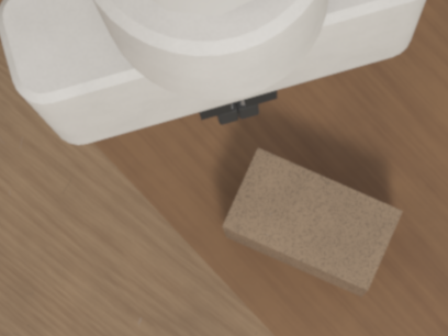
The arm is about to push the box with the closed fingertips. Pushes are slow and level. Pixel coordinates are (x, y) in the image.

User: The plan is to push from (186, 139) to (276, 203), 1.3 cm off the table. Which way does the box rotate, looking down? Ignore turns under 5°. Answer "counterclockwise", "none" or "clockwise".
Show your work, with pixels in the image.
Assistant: In the image, it goes mostly right.
The center of mass is at (311, 224).
The push's line passes through the center of mass.
Pushing right, through the center of mass, slides it with almost no turn.
Answer: none
